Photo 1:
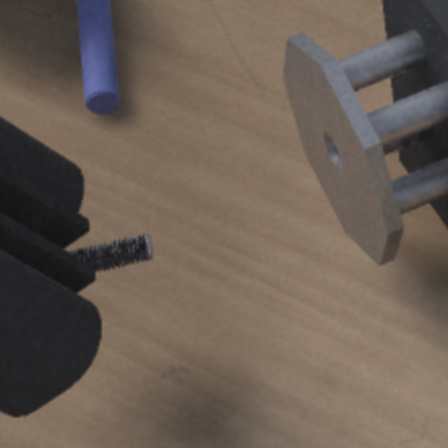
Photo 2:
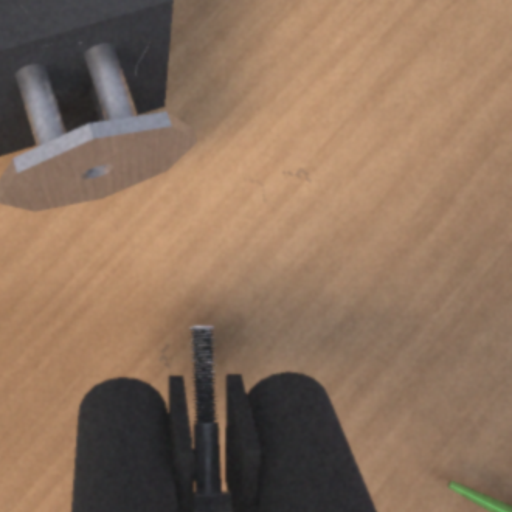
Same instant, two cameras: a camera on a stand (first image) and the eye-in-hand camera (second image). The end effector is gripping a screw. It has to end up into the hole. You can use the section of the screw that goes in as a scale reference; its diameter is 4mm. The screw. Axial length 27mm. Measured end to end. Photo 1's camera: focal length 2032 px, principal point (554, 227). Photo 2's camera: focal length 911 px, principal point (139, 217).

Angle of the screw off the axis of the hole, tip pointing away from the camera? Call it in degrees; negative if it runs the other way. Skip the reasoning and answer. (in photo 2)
-2
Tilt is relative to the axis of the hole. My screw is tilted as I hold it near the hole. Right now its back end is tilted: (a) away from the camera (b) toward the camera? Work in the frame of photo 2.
a
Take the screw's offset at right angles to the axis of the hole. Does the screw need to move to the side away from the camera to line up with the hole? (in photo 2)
Yes
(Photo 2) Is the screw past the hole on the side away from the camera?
No
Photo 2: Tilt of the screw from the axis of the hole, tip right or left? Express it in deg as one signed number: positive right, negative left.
16
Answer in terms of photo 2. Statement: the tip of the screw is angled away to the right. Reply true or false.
true
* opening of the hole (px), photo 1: (332, 150)
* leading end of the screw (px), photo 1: (150, 246)
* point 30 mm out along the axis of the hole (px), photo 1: (131, 233)
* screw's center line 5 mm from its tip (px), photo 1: (112, 254)
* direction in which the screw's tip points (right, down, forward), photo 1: [0.97, -0.22, 0.10]
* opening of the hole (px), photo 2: (97, 171)
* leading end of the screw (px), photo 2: (201, 326)
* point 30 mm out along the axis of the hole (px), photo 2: (153, 348)
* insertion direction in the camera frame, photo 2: [-0.30, -0.93, 0.22]
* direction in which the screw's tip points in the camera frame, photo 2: [-0.03, -0.98, 0.18]
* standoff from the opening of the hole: 29.4 mm
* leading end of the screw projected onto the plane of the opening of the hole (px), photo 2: (142, 149)
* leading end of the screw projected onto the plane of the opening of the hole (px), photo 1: (353, 162)
